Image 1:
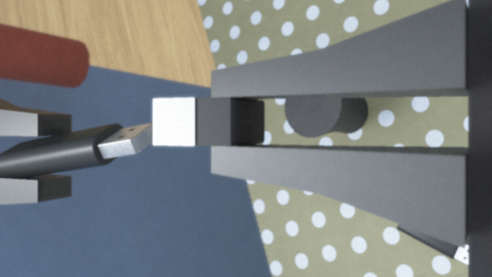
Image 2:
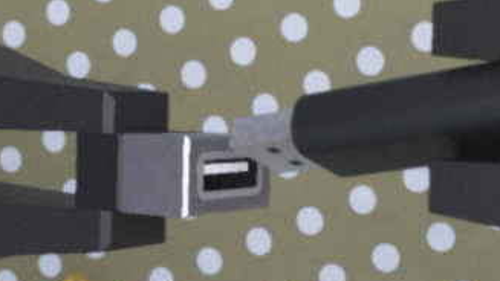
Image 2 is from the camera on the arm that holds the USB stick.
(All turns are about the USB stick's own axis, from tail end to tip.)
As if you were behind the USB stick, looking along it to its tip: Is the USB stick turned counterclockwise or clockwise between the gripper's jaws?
clockwise
